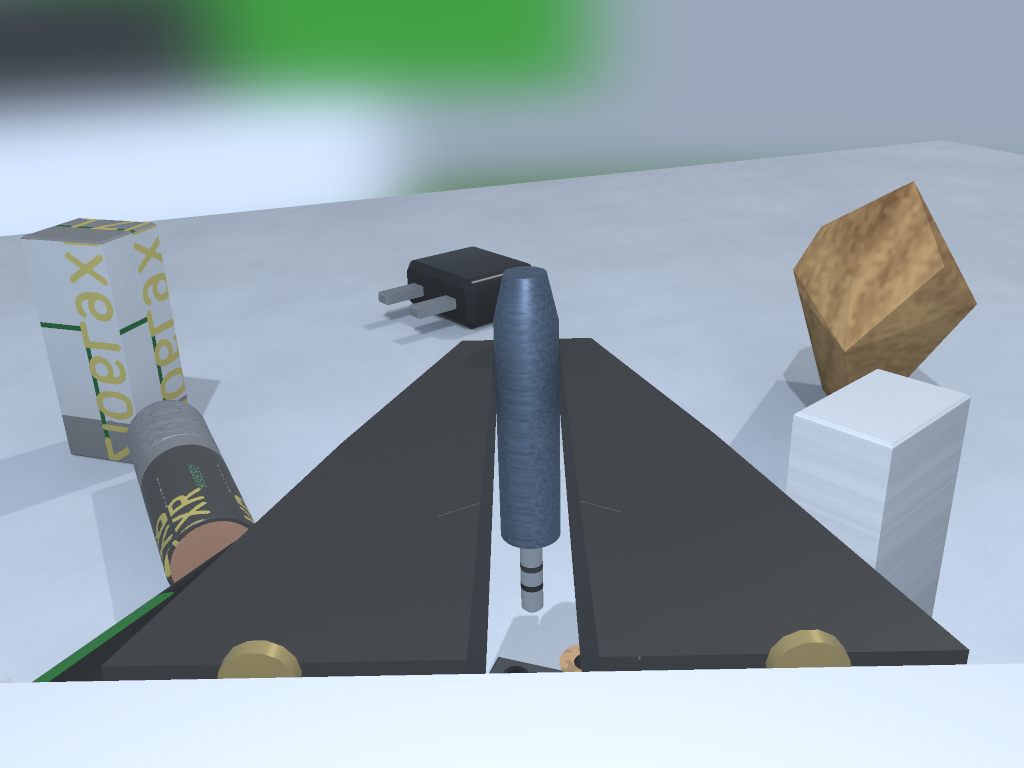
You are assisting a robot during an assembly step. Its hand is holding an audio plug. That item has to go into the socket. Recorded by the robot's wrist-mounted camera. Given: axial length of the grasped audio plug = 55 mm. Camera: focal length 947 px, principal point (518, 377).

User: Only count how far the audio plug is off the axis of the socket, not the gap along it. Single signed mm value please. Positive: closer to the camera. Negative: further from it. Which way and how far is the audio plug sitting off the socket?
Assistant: -2.1
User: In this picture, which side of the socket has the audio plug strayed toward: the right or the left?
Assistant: It has strayed toward the left.
